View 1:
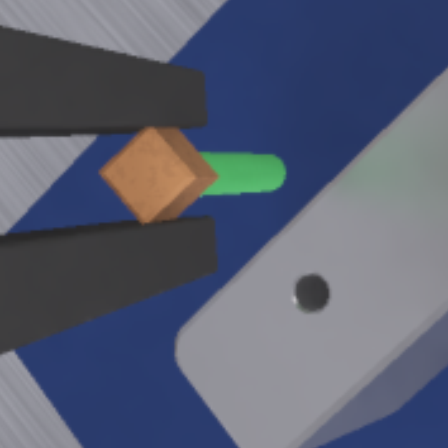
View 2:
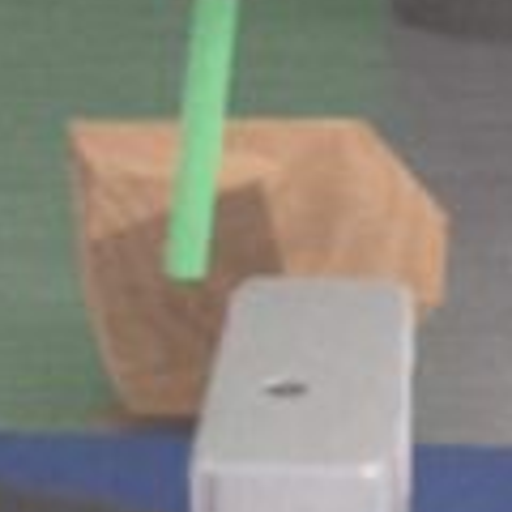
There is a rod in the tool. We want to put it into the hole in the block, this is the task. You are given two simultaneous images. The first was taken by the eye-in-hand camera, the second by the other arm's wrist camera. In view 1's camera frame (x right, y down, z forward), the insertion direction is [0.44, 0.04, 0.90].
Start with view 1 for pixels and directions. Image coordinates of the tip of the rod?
[267, 172]

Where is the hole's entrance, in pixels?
[310, 292]

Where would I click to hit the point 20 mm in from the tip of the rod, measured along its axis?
[223, 173]

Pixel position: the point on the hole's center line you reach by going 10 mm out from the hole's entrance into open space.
[277, 300]

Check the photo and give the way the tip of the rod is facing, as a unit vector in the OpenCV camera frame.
[0.26, 0.07, 0.96]

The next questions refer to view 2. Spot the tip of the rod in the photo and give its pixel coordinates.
[183, 272]

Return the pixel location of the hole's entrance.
[285, 387]

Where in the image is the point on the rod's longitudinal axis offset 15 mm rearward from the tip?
[199, 141]

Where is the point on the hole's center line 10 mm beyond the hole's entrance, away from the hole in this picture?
[284, 302]

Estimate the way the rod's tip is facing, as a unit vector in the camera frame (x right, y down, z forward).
[-0.12, 0.96, 0.27]

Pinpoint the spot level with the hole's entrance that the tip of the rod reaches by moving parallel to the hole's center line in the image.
[185, 353]

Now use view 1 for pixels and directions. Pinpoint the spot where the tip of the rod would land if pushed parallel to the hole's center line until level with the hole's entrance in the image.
[300, 170]

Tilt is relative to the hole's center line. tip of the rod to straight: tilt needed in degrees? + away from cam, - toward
-11.4°

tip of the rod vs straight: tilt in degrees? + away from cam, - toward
+11.4°

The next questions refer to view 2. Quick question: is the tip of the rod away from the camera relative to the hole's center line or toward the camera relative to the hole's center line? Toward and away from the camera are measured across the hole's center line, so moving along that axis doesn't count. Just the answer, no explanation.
Away

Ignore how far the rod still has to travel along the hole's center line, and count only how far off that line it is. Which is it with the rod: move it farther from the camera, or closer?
Move it closer to the camera, 10 mm.
